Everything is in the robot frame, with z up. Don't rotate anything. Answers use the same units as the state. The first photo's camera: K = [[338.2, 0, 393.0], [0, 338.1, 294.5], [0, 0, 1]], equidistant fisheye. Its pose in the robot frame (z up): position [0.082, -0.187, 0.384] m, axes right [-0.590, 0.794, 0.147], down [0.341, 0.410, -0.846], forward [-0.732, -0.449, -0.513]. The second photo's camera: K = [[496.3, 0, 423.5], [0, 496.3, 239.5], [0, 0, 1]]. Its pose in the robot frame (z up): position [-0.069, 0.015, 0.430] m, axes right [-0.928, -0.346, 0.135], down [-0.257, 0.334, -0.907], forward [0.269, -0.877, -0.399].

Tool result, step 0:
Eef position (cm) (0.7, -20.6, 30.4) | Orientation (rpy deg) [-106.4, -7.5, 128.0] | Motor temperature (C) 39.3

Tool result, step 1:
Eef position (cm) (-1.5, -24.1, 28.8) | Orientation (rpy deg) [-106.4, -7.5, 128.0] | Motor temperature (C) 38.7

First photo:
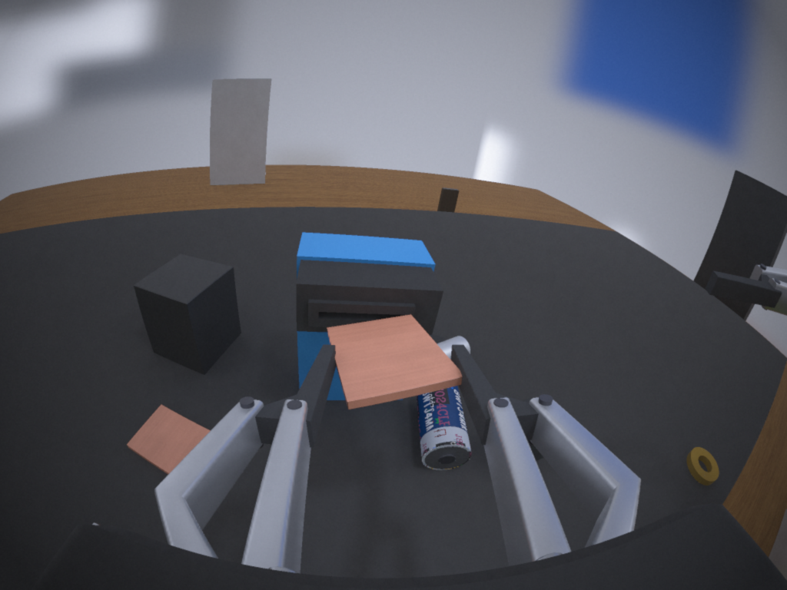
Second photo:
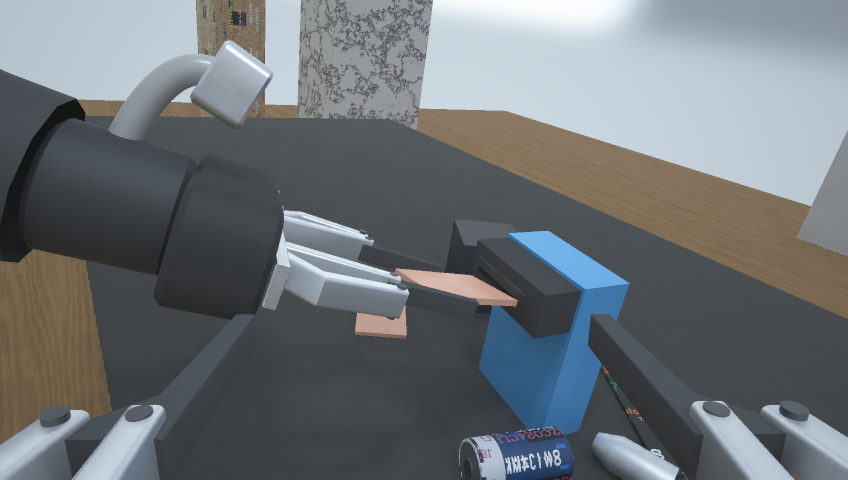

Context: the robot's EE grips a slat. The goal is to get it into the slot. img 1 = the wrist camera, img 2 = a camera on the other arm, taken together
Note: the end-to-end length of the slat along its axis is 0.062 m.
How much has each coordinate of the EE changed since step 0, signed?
(-2.2, -3.5, -1.6)
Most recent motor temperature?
38.7 C
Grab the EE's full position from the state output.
(-1.5, -24.1, 28.8)
